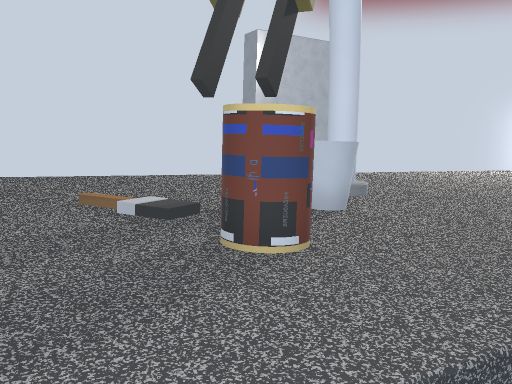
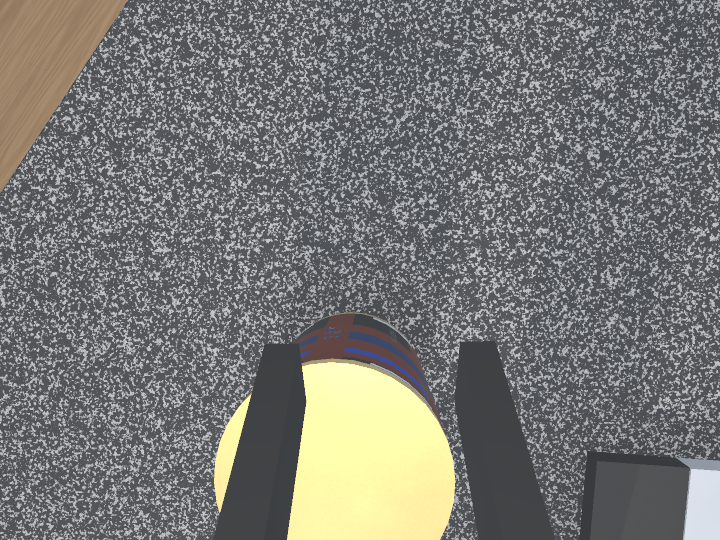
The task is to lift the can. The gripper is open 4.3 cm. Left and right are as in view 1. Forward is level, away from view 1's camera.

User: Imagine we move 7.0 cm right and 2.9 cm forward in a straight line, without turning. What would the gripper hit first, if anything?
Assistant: Nothing
